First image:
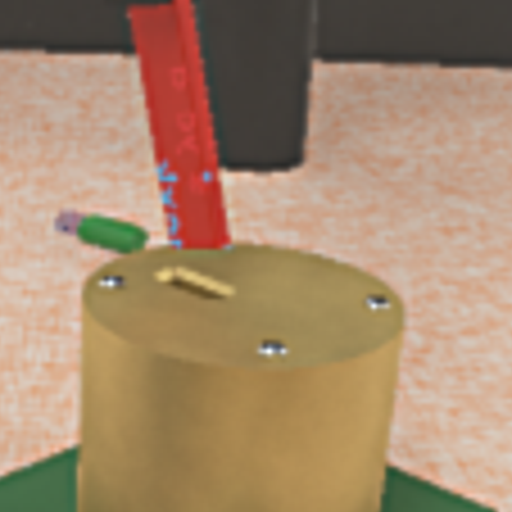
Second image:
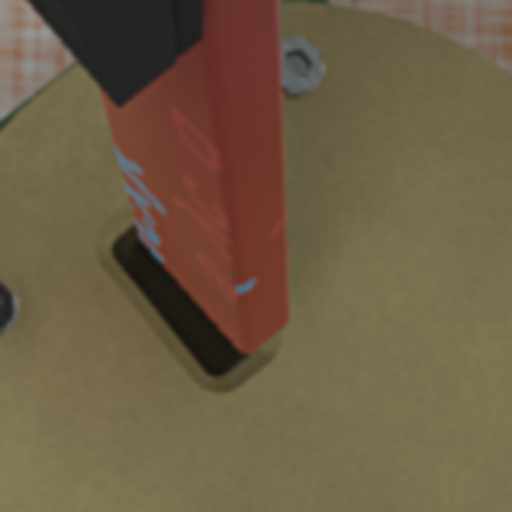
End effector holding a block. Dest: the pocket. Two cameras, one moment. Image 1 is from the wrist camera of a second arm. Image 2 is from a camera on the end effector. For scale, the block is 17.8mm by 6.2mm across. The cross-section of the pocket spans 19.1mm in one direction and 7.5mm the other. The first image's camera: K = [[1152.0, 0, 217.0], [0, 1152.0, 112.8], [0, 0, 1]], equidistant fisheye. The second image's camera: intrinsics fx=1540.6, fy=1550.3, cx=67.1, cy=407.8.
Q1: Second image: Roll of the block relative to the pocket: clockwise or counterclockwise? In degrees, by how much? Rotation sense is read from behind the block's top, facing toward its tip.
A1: 0°
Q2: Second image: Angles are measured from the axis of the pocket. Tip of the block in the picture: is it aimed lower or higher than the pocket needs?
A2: lower
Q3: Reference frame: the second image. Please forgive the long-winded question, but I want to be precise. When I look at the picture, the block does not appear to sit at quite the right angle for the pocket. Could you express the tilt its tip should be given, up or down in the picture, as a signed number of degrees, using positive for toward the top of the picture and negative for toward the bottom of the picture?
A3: +11°
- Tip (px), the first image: (200, 246)
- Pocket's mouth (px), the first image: (193, 283)
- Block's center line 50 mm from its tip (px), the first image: (168, 58)
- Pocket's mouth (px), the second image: (188, 291)
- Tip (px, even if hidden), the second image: (213, 277)
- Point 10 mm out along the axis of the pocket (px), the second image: (201, 275)
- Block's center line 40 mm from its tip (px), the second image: (183, 92)
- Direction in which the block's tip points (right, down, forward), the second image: [0.15, 0.27, 0.95]
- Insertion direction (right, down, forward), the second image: [-0.05, 0.09, 0.99]
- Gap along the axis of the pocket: 10.4 mm
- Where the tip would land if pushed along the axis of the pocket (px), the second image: (199, 293)
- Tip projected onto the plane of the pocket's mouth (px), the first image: (198, 283)
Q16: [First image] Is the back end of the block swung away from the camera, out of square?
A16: Yes
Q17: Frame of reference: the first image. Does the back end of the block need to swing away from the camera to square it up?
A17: No
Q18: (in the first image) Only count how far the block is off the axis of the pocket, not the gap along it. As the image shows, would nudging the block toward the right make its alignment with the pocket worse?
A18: Yes
